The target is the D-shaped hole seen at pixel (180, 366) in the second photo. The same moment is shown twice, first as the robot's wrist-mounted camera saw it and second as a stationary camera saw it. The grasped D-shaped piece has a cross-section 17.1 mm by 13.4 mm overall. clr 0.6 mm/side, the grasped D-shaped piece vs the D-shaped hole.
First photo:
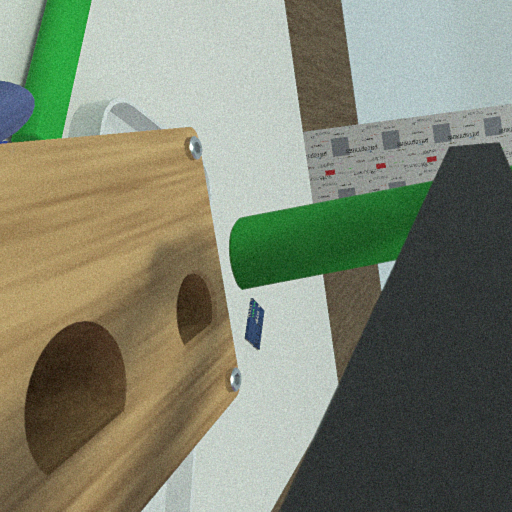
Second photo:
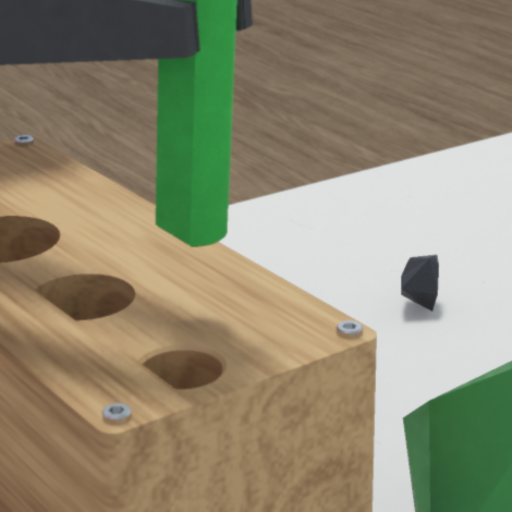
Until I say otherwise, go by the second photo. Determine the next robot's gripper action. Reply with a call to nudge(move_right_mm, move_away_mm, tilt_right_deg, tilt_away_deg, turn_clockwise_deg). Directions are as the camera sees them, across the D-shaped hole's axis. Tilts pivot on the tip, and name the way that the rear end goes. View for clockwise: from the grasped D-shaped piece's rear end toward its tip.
nudge(-3.2, -23.6, -3, -1, 1)
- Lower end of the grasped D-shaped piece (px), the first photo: [245, 257]
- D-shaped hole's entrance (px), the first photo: [198, 311]
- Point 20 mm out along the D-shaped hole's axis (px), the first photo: [279, 300]
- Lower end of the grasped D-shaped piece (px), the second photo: [189, 233]
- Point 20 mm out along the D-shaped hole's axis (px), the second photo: [177, 284]
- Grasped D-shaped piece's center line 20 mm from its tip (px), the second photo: [192, 150]
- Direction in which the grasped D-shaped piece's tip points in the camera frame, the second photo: [-0.03, 0.92, 0.40]
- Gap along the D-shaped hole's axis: 21 mm
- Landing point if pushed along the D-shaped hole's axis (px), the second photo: [192, 316]
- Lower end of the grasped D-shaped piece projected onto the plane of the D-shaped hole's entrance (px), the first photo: [145, 270]
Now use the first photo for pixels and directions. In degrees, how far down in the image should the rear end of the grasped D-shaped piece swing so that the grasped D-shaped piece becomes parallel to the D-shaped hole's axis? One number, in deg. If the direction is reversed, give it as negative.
+3
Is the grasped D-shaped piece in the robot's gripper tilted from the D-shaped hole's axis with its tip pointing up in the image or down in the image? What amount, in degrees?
3° down
